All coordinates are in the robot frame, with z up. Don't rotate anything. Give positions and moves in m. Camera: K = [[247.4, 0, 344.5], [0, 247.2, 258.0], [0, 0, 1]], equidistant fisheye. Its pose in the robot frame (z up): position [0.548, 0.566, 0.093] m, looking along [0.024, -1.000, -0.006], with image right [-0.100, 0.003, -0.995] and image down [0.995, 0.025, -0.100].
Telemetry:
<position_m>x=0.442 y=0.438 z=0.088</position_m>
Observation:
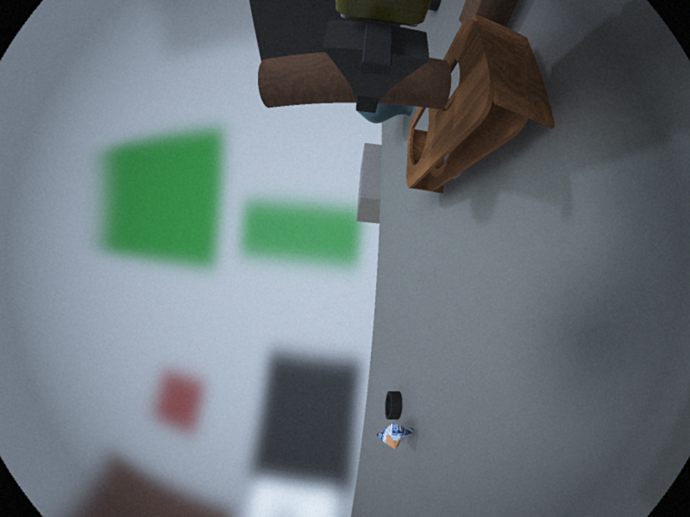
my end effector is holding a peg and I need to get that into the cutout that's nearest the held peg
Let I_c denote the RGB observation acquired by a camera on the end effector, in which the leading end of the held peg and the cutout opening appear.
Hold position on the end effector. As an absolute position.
x=0.442 y=0.438 z=0.088
